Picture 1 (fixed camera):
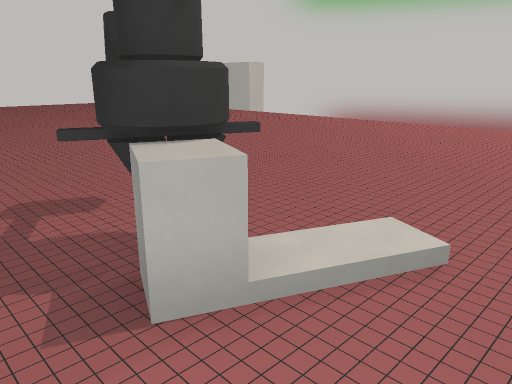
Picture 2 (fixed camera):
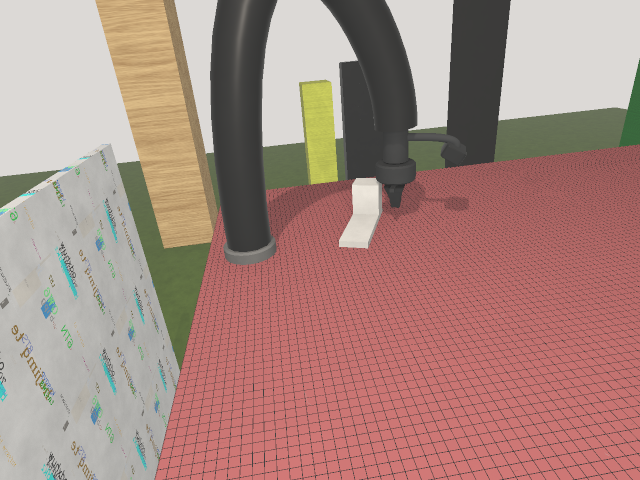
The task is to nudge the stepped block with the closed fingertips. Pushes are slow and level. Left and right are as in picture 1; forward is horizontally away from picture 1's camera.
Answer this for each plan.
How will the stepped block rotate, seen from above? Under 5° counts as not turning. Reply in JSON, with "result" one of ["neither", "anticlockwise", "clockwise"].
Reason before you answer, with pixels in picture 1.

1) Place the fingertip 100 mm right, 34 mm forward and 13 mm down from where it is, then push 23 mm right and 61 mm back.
Center of mass: (237, 232)
Path: (325, 216) to (384, 251)
Looking along the push, its line passes 81 mm left of the center of mass.
Pushing on the left turns it clockwise.
Answer: {"result": "clockwise"}
